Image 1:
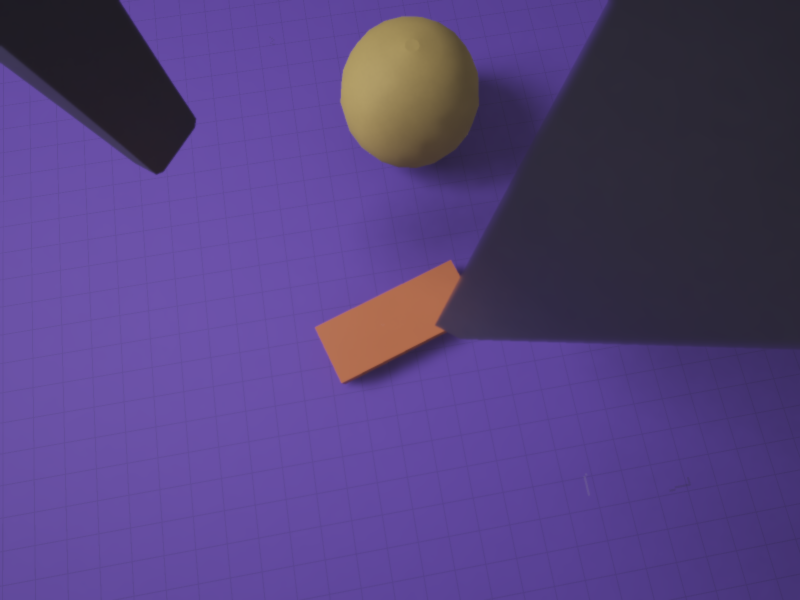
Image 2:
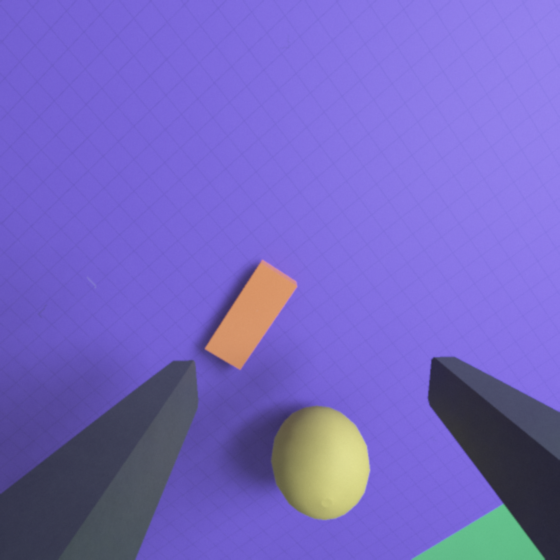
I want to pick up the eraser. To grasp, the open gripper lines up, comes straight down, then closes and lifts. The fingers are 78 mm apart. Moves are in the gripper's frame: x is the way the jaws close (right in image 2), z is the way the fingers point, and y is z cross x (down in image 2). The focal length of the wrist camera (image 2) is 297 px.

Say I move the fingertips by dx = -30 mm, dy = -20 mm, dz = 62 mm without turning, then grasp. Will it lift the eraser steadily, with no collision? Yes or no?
Yes

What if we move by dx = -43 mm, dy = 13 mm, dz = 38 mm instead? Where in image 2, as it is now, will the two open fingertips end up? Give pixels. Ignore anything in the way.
[130, 364] and [295, 361]

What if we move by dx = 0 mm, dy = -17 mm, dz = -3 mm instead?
[191, 338] and [437, 334]
